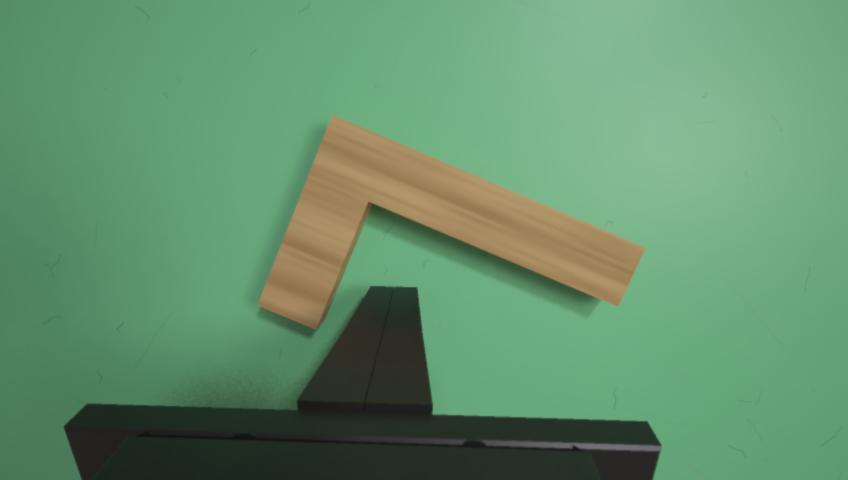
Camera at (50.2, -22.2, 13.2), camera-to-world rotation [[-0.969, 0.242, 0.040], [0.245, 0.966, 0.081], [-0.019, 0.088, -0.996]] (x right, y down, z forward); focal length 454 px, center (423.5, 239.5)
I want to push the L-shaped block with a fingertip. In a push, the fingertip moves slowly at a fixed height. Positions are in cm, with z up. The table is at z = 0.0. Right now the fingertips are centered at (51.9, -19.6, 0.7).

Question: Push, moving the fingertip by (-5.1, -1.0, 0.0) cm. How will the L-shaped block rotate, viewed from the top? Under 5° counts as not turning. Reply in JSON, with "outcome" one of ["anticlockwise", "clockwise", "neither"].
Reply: {"outcome": "anticlockwise"}

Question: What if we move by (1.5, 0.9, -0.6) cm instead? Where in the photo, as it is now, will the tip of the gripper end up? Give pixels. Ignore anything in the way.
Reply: (354, 340)
